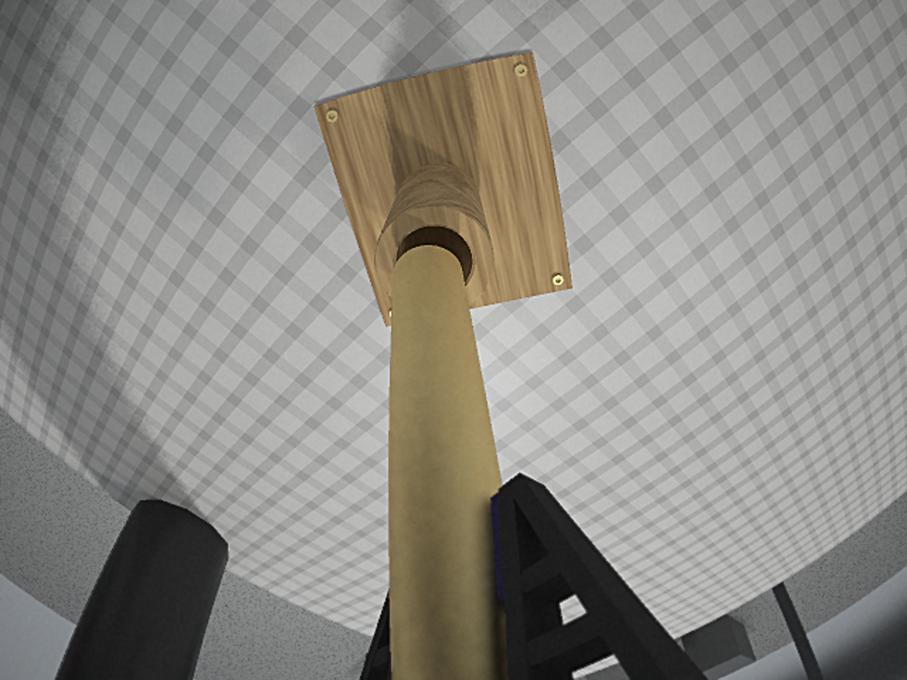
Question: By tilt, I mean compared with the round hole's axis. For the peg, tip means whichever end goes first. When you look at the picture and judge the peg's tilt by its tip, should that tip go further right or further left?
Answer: The tip should go further right.
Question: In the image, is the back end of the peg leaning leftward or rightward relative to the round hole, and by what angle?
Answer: Rightward, 5°
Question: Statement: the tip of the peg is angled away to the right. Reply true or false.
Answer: false
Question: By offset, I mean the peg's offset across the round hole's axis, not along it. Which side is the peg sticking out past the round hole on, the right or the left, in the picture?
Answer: left
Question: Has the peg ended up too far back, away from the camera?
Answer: No
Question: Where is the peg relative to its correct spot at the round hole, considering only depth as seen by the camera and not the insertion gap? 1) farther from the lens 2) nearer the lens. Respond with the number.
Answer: 2
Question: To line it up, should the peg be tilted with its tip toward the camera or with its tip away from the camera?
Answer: Tilt it 7° with its tip away from the camera.
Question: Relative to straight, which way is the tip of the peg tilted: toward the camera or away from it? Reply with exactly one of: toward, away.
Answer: toward
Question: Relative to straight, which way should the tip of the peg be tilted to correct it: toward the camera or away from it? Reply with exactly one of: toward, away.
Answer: away
